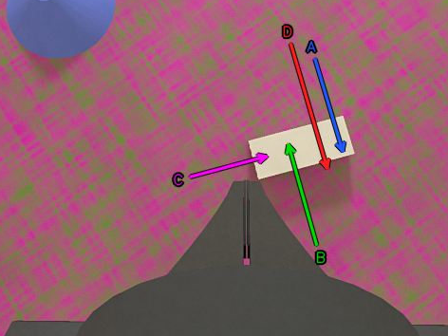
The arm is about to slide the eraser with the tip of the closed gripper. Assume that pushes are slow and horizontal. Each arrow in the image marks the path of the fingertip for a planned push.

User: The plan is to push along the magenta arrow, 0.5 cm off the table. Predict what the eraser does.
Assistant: It slides along with almost no turn.
